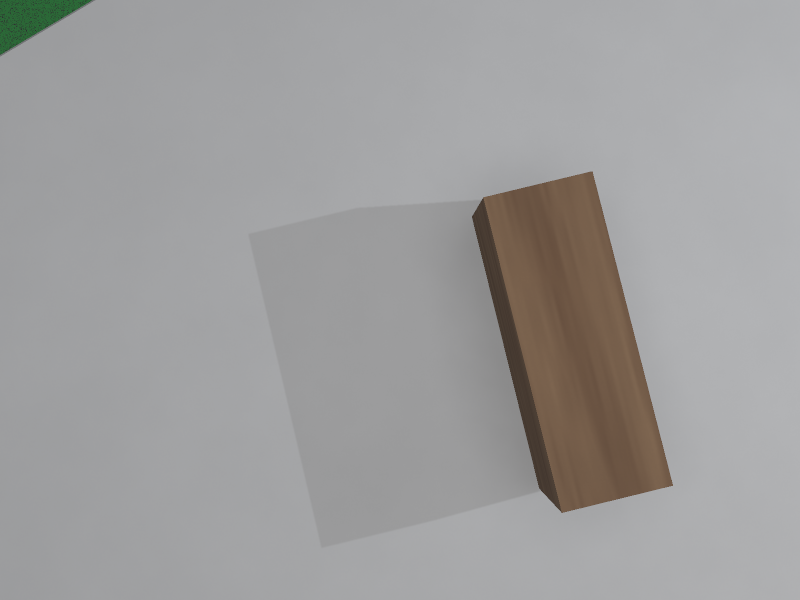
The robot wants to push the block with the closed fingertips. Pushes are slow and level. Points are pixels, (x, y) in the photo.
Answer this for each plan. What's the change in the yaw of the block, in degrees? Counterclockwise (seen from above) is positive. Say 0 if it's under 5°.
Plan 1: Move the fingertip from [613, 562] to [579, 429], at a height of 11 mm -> 0
